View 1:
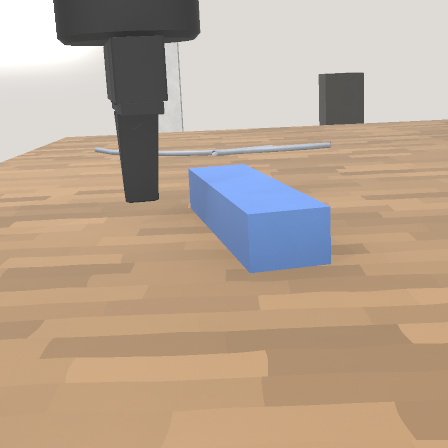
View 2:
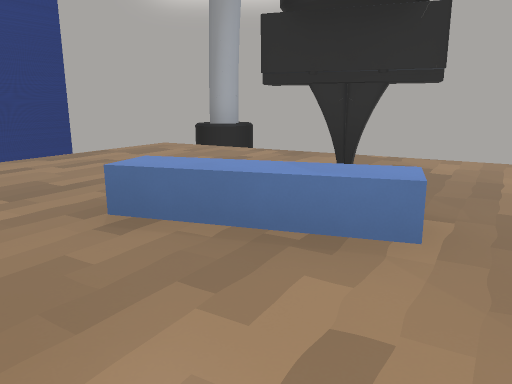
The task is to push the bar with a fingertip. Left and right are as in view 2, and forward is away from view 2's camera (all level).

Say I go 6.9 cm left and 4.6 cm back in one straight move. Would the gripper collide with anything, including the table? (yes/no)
yes
